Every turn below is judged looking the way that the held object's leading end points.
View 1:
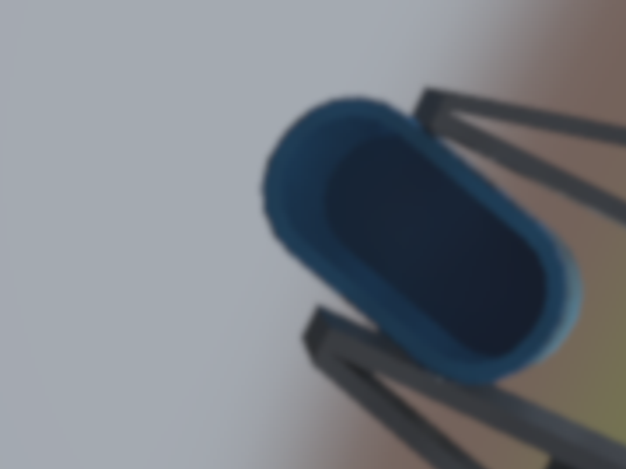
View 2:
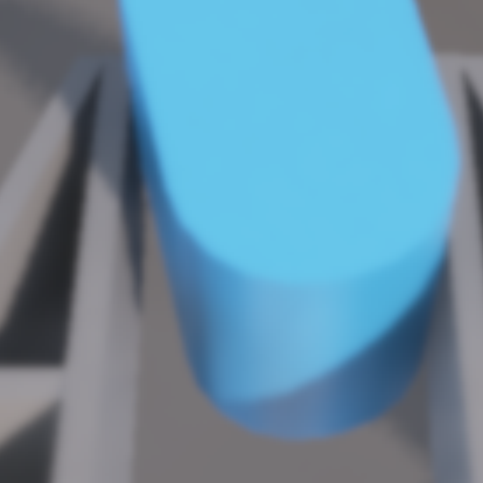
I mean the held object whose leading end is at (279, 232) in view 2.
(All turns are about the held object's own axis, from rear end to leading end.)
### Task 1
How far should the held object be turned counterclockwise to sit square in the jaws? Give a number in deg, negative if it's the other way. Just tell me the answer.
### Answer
-13.4

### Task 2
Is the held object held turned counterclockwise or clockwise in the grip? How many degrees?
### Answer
counterclockwise, 13.4°
